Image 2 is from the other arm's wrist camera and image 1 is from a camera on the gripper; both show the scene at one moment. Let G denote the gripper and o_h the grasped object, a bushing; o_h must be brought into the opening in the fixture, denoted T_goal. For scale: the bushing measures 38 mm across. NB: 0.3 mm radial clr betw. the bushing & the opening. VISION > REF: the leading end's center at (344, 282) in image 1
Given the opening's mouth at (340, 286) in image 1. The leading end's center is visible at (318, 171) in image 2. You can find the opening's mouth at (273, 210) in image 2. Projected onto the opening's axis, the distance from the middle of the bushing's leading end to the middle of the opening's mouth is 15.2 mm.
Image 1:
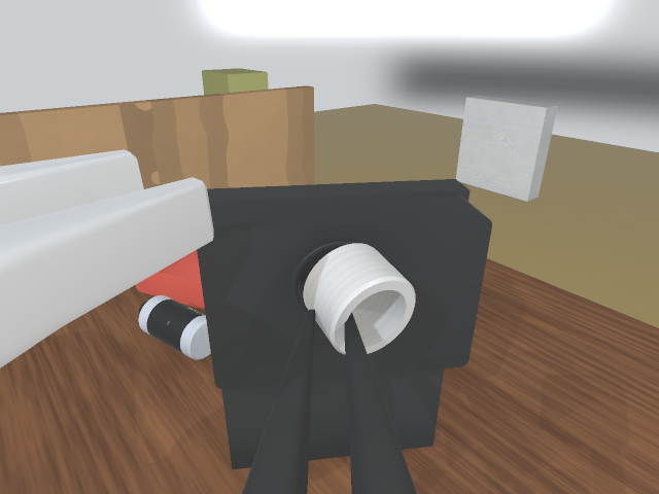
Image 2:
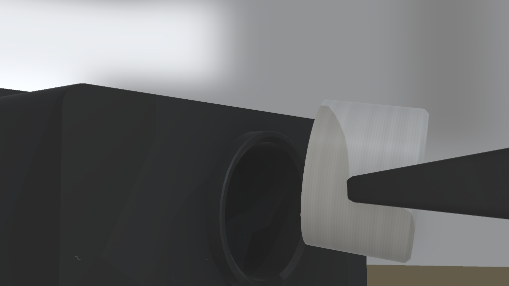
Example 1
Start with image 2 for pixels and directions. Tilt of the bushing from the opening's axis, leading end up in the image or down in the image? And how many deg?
7° up
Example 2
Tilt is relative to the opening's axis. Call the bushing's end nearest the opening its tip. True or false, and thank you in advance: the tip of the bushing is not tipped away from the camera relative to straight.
True
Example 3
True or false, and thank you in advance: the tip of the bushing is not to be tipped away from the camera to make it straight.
False
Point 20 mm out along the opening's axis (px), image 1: (348, 310)
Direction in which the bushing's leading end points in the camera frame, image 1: [-0.45, -0.51, 0.73]
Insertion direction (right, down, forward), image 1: [-0.14, -0.43, 0.89]
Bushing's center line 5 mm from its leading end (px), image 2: (337, 174)
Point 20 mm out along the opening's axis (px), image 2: (337, 214)
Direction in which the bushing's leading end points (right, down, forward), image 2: [-0.94, -0.12, 0.31]
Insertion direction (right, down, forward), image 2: [-0.80, 0.03, 0.60]
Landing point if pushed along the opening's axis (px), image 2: (271, 171)
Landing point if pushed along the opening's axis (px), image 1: (338, 265)
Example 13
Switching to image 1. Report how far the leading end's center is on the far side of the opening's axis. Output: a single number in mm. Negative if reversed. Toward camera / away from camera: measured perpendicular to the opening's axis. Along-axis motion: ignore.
-11
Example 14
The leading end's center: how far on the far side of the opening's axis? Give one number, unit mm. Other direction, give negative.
-11
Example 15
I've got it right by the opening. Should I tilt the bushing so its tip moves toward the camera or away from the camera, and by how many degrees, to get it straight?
Tip away from the camera, 13°
